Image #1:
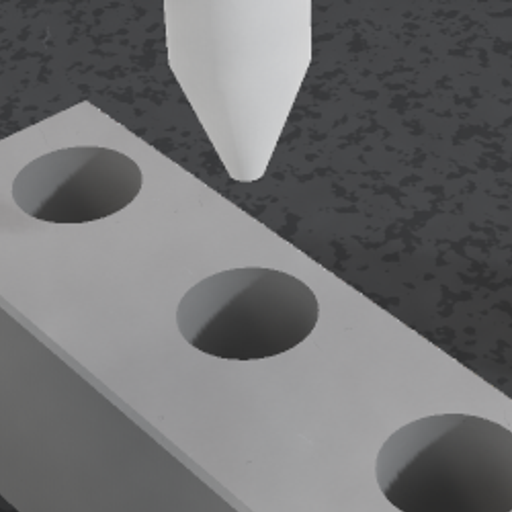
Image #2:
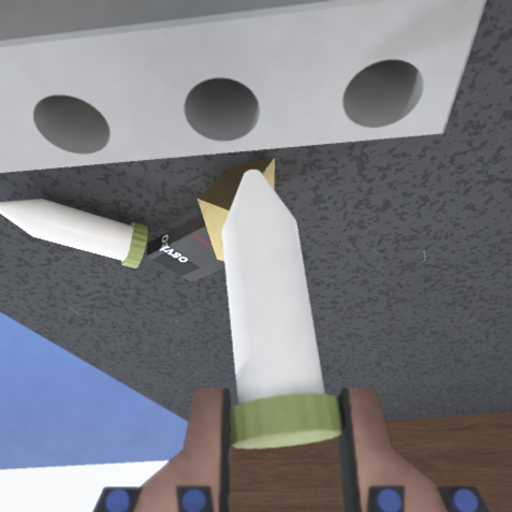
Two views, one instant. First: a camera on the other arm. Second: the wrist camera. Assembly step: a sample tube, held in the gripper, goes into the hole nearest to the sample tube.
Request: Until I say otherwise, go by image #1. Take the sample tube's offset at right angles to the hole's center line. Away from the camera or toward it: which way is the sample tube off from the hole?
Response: away
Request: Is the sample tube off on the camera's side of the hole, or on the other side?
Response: the other side
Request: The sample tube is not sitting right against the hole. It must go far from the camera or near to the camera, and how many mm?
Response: Near to the camera, by 11.0 mm.
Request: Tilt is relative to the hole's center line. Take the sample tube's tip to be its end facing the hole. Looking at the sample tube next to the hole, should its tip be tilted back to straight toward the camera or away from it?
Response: Its tip should be tilted back away from the camera.
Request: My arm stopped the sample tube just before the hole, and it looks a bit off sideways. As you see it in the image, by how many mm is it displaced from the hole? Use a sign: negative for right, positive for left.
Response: -1.6 mm
